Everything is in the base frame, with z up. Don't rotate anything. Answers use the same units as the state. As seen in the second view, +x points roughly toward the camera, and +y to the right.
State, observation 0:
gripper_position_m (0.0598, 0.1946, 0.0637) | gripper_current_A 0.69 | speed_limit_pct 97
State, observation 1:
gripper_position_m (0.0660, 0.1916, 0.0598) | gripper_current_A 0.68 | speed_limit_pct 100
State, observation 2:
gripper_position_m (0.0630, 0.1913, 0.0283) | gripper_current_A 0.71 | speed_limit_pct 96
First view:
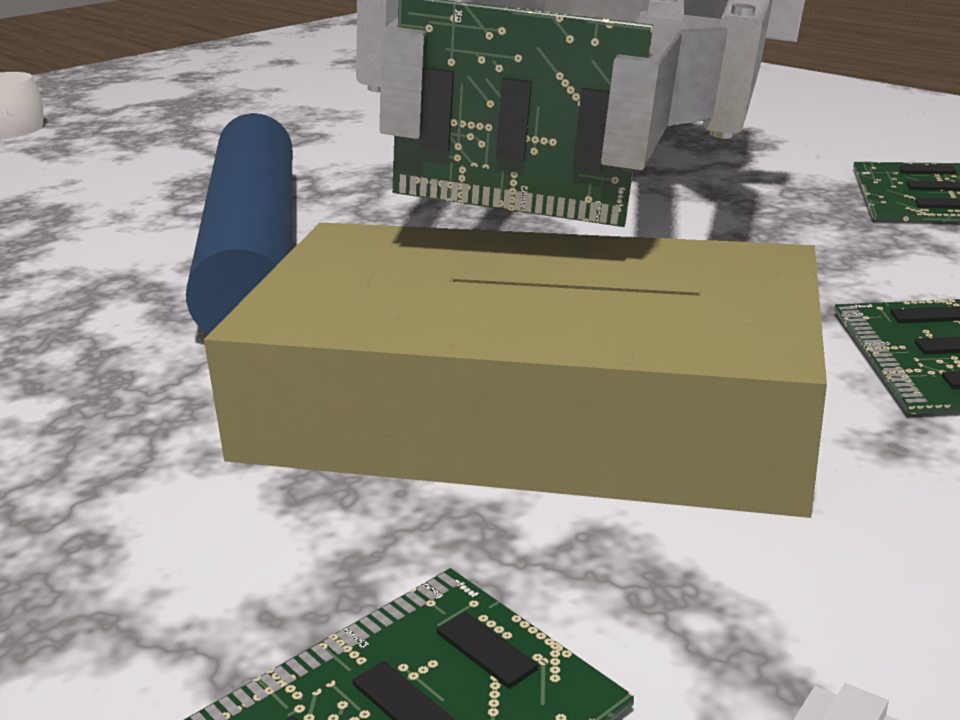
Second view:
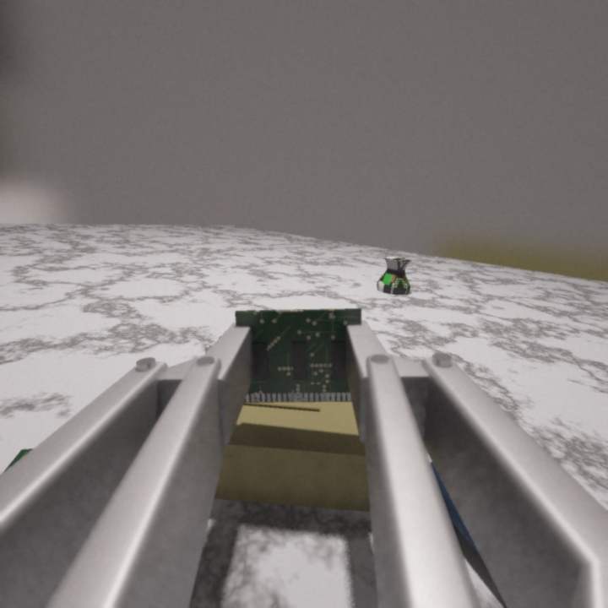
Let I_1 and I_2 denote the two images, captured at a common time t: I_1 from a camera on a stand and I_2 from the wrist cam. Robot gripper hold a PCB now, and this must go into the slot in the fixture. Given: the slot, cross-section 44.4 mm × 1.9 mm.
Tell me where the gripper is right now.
(0.0630, 0.1913, 0.0283)
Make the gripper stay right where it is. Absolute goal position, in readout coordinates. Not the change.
(0.0630, 0.1913, 0.0283)
